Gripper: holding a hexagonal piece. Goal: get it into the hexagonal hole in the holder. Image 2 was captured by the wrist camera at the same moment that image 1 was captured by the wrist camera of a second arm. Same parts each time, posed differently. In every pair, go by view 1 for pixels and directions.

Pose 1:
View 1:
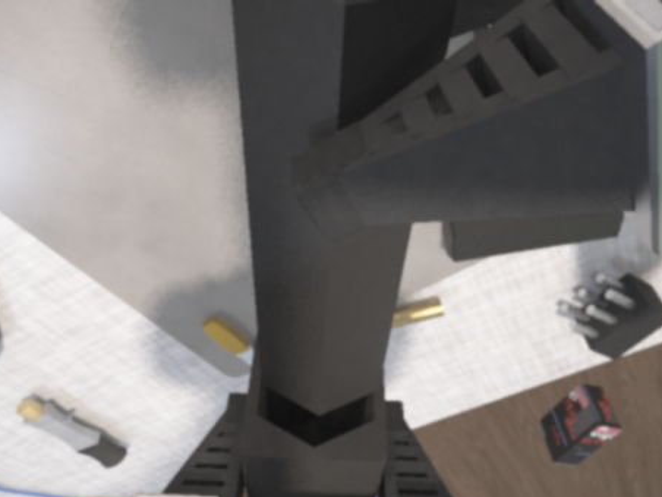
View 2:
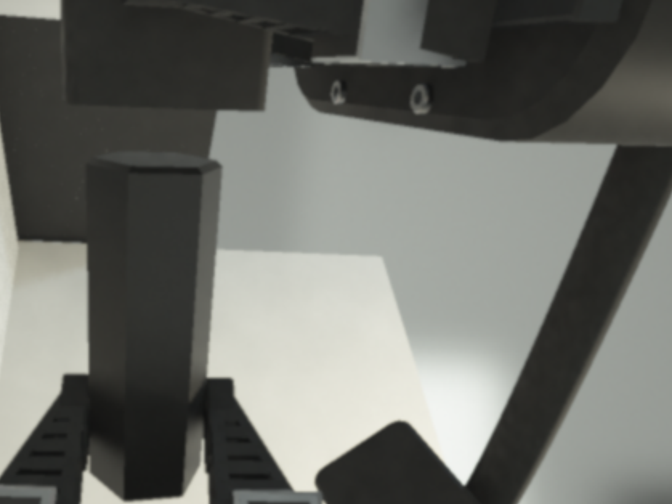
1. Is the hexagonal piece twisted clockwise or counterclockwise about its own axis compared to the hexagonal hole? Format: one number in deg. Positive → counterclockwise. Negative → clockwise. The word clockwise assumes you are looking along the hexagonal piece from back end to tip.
0
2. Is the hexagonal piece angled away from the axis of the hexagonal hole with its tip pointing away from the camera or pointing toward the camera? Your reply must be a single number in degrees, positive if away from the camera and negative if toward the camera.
0
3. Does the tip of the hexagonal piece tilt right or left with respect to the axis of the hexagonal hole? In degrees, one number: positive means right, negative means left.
0
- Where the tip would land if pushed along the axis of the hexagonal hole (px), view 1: (319, 390)
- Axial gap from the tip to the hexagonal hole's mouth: 9.9 mm

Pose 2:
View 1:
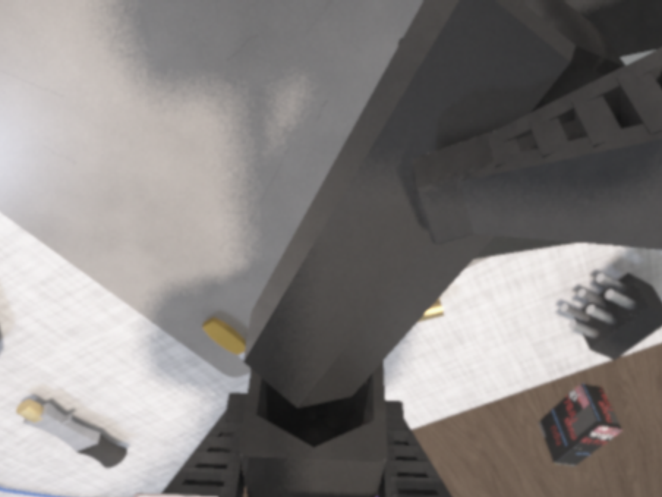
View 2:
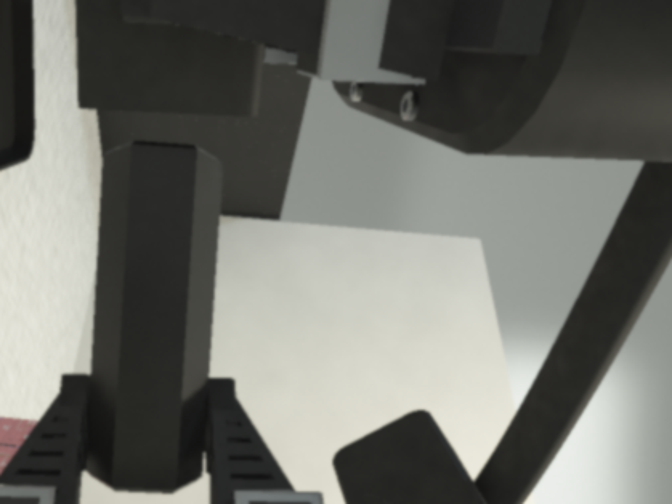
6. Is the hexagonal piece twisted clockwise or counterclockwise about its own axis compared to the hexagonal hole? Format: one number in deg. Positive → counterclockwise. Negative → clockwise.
0
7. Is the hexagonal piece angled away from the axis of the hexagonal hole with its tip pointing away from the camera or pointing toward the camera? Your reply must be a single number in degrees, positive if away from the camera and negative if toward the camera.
-1
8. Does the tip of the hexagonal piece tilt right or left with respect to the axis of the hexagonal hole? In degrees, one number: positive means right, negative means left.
-23
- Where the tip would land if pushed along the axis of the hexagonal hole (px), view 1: (298, 387)
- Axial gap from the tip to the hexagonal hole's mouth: 10.9 mm

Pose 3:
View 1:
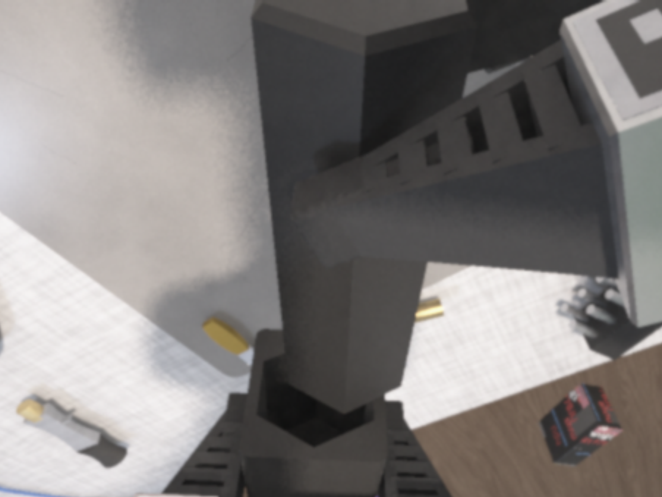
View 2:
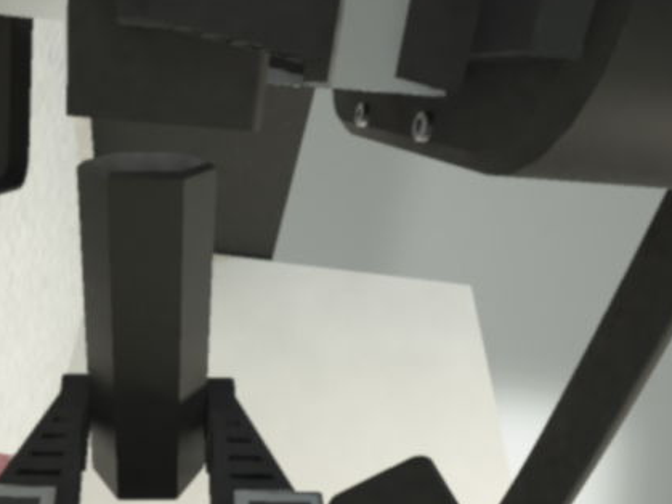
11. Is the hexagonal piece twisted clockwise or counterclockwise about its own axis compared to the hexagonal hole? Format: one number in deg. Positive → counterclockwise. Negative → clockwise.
0
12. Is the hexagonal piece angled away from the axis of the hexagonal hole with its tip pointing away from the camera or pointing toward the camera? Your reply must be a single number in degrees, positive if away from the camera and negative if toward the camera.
+4
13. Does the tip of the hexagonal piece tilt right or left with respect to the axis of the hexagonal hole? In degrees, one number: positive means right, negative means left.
+2
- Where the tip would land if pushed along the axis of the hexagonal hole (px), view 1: (342, 381)
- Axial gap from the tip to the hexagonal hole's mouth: 7.5 mm

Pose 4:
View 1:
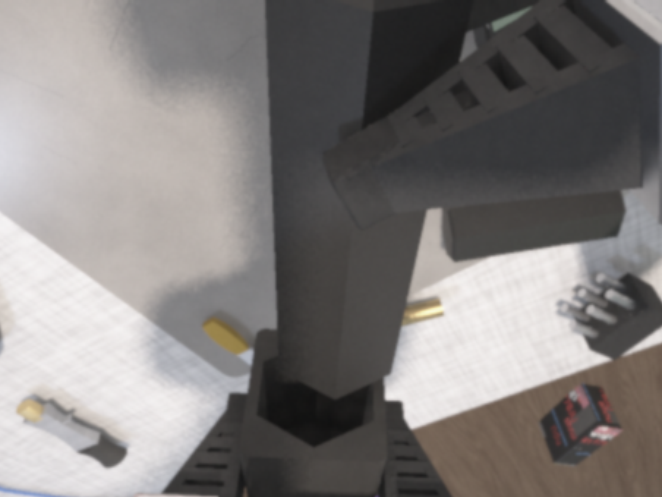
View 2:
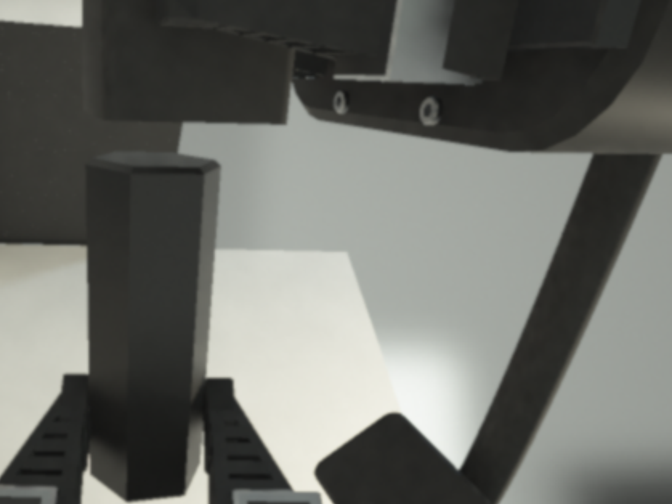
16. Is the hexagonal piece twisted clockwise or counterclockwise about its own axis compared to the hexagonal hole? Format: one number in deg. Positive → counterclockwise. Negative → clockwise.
+1
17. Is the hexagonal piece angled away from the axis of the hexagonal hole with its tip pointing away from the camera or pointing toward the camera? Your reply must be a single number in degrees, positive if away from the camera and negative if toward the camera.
0
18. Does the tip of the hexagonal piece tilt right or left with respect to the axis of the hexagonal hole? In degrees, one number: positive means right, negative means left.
0
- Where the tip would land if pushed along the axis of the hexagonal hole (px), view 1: (333, 371)
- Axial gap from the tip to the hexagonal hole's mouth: 7.5 mm

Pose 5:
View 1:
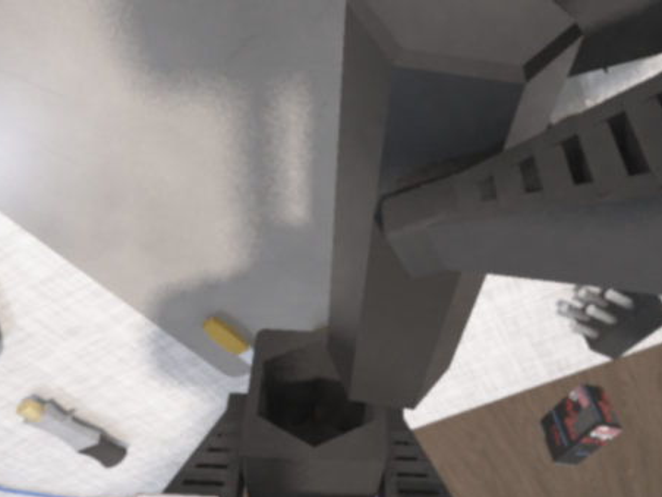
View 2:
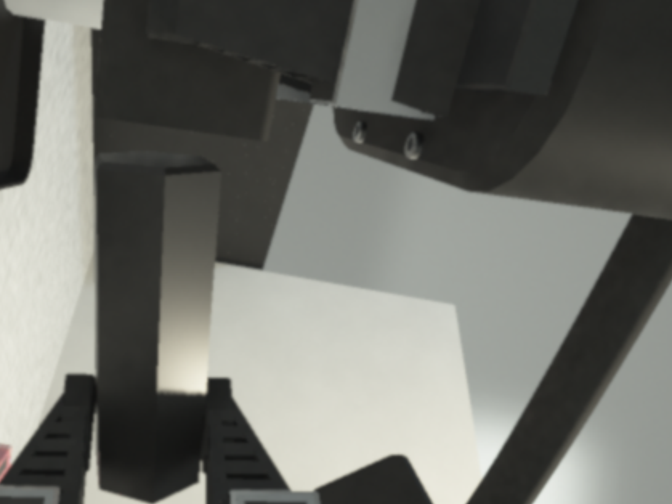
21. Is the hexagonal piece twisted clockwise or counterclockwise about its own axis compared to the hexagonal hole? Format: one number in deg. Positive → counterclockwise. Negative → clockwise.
+22
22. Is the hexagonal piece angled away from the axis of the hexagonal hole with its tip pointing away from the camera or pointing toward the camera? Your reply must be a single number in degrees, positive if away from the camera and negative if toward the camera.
+5
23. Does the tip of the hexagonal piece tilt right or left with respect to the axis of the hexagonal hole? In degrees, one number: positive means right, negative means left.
0
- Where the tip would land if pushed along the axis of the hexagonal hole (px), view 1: (383, 377)
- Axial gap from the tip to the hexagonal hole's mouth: 6.0 mm

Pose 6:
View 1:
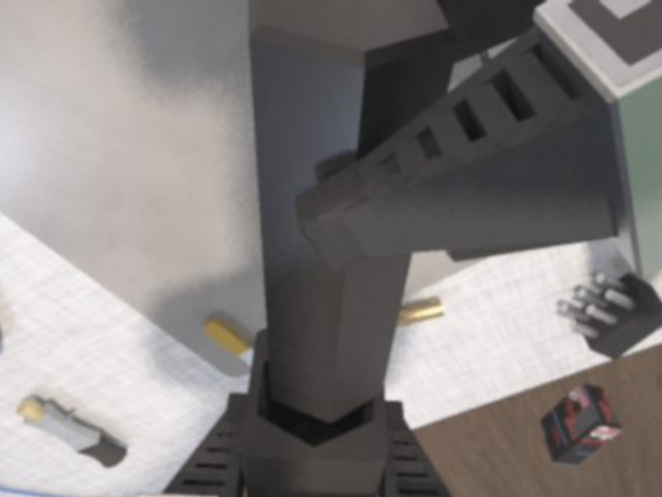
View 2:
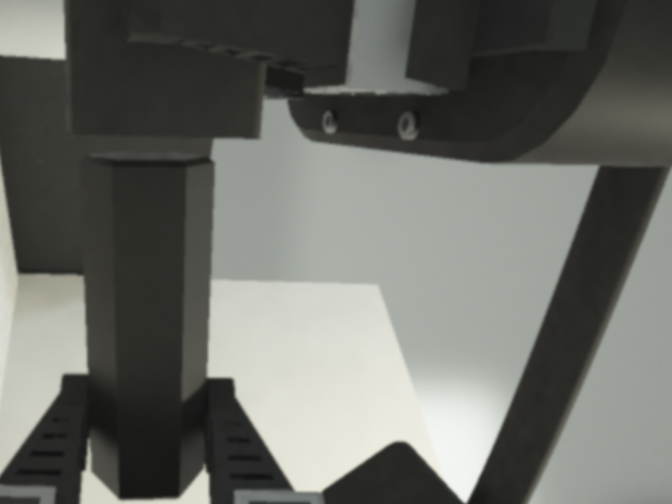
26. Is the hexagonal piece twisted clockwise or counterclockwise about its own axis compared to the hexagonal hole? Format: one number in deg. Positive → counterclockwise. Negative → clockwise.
+7
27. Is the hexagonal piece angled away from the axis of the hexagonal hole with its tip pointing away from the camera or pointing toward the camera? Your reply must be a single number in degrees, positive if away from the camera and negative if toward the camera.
+1
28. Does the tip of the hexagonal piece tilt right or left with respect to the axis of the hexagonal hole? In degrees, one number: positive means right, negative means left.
0
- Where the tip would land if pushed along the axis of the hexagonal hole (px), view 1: (323, 383)
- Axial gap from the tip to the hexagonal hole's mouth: 4.1 mm
